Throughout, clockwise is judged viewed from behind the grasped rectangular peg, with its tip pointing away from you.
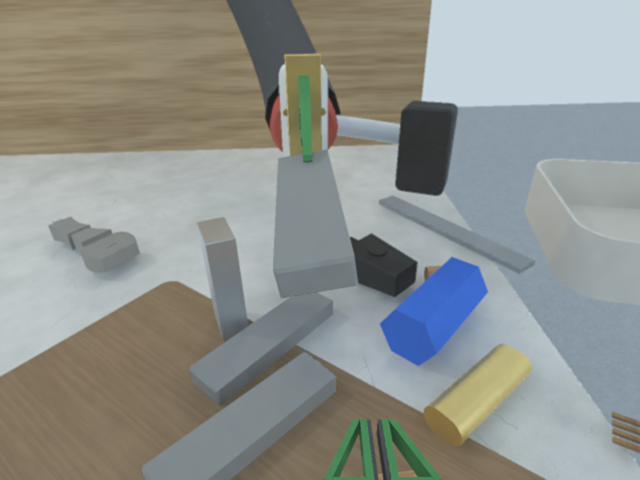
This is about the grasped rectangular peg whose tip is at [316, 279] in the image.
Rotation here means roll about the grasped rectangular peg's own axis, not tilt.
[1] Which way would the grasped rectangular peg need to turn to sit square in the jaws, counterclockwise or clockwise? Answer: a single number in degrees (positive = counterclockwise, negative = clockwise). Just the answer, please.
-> 9
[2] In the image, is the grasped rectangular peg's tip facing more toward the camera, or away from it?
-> Toward
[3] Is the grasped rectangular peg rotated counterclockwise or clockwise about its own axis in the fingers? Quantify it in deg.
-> 9° clockwise
